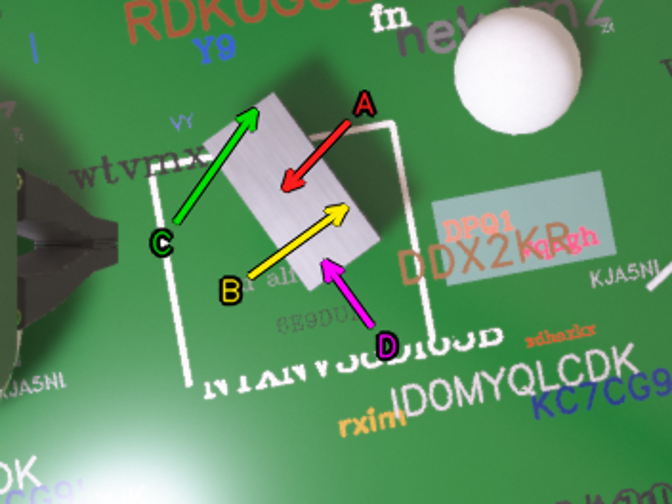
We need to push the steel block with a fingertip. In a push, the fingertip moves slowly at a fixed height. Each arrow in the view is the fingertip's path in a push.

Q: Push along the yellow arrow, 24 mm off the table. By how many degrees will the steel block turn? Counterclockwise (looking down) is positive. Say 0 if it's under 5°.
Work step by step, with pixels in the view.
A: The push goes from (251, 275) to (344, 208).
In the view, it goes mostly right.
The center of mass is at (296, 192).
The push's line passes below the center of mass.
Pushing right, below the center of mass, turns it counterclockwise.
Answer: 47
